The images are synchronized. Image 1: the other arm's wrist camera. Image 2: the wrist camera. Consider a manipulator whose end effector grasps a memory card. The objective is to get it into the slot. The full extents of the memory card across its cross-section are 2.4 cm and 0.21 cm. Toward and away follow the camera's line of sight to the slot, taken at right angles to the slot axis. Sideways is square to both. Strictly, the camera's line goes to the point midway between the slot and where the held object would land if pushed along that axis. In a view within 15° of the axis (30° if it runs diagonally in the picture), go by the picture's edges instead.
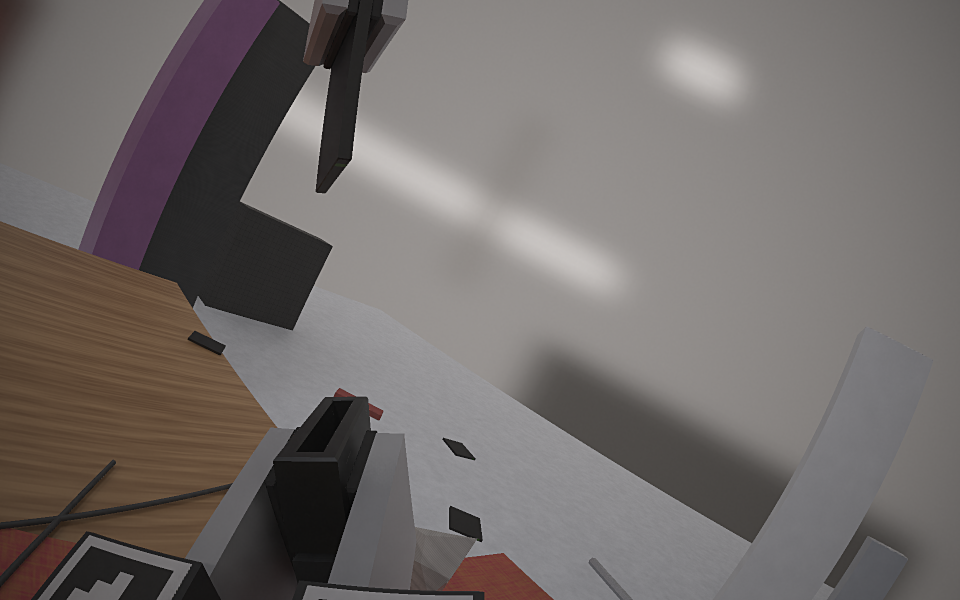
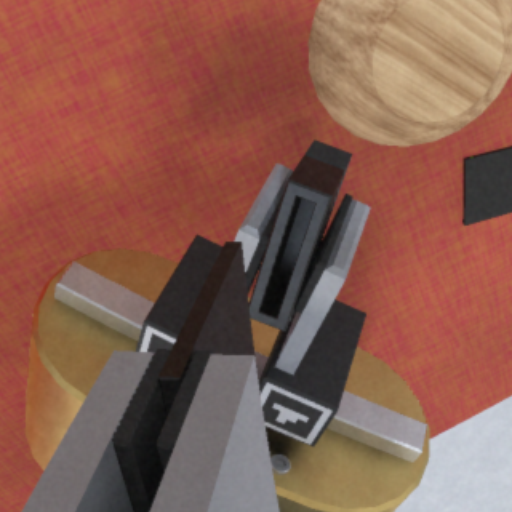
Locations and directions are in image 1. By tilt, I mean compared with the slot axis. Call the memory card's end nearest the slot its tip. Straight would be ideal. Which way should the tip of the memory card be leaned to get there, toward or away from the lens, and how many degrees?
Away from the lens, 3°
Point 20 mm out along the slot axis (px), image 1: (318, 288)

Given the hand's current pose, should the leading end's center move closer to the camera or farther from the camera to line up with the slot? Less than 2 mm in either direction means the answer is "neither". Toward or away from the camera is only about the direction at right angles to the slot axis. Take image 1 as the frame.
Closer

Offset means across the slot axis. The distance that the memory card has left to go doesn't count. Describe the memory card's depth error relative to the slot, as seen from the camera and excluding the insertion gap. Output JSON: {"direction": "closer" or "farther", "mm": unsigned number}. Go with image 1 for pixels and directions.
{"direction": "farther", "mm": 9.7}

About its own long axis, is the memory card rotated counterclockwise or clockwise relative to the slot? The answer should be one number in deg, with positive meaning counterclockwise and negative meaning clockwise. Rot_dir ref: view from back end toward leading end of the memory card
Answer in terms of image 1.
21

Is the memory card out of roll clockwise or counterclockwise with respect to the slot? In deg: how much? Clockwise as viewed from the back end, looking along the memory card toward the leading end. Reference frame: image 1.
Counterclockwise, 21°
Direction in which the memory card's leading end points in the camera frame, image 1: [-0.04, 1.00, -0.02]
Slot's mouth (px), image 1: (328, 421)

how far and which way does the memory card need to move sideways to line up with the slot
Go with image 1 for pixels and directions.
2.4 mm left

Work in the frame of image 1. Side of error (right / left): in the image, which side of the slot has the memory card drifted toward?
Right
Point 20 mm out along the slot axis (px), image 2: (257, 315)
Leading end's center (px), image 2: (243, 323)
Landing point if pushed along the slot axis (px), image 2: (302, 214)
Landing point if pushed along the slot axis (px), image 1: (341, 403)

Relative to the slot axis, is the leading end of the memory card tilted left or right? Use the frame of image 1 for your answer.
Left

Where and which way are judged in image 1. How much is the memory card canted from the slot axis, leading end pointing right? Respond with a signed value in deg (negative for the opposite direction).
-6
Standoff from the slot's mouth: 37.9 mm
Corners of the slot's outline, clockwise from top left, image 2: (296, 196), (315, 203), (276, 318), (259, 312)
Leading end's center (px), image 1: (330, 178)
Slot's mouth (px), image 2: (285, 260)

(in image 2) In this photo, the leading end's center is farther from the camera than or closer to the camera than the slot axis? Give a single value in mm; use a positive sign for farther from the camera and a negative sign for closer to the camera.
-9.9
